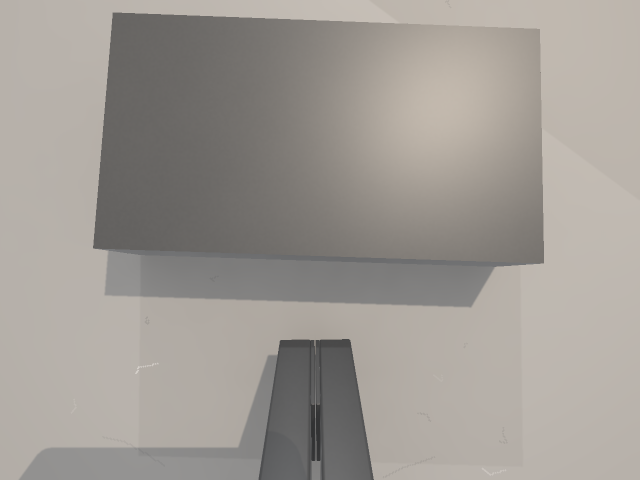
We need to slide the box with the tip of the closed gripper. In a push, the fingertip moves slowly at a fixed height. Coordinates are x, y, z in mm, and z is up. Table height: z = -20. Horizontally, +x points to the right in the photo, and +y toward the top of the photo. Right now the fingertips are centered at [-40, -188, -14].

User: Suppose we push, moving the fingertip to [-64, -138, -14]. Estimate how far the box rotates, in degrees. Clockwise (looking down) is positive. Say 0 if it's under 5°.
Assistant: 30

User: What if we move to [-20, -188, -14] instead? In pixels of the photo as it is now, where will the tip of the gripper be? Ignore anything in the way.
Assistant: [399, 368]

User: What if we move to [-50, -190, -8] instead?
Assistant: [273, 383]

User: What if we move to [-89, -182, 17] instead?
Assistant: [36, 369]

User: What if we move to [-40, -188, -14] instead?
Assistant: [315, 368]

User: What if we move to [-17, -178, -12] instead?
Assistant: [410, 329]
